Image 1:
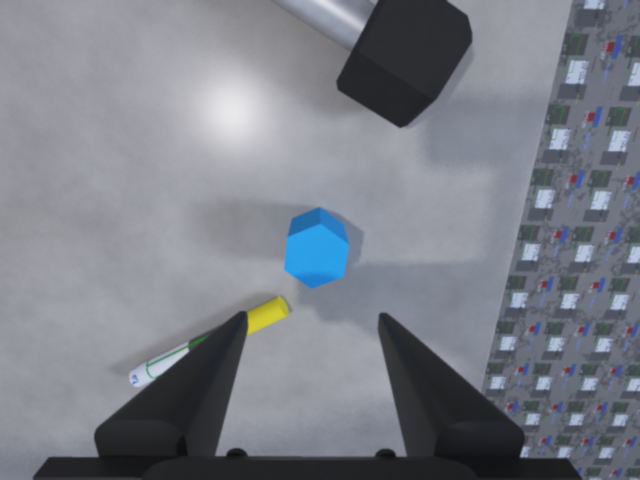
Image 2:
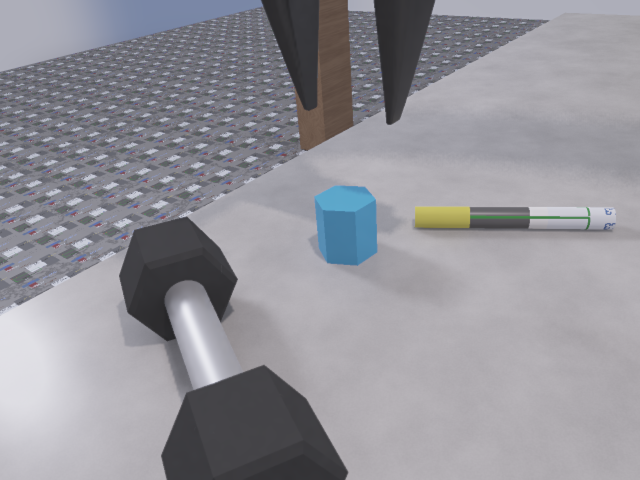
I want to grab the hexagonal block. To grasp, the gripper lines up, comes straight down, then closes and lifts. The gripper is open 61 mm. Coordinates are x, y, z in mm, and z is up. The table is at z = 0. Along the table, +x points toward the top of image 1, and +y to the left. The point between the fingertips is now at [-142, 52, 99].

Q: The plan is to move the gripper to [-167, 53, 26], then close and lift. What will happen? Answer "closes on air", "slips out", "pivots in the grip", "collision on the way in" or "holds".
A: closes on air

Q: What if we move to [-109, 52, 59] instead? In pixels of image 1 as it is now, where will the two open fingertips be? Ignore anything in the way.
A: [257, 226] and [368, 228]

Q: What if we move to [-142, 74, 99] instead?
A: [199, 320] and [329, 321]

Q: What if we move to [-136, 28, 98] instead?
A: [297, 306] and [428, 307]

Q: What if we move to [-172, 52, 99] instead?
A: [252, 372] and [374, 373]

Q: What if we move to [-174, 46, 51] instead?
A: [274, 321] and [370, 322]

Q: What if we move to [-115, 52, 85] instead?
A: [249, 256] and [376, 257]

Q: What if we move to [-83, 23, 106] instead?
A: [306, 198] and [462, 200]

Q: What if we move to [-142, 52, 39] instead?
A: [266, 267] and [361, 269]
